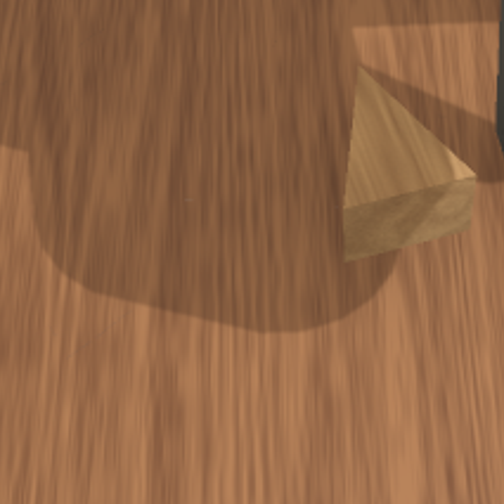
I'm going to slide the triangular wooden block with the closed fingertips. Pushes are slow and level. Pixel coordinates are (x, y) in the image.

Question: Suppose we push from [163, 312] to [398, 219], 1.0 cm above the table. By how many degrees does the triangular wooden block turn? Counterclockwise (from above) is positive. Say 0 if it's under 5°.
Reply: 39
